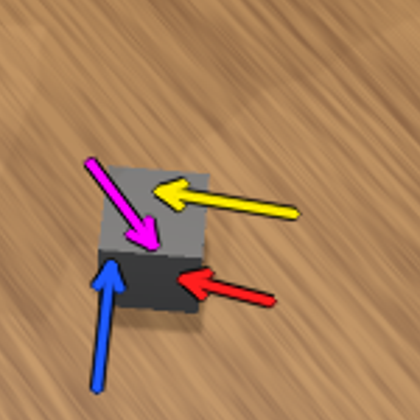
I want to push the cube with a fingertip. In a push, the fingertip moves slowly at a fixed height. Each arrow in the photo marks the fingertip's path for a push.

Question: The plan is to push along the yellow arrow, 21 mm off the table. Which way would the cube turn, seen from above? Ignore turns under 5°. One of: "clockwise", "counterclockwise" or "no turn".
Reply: counterclockwise
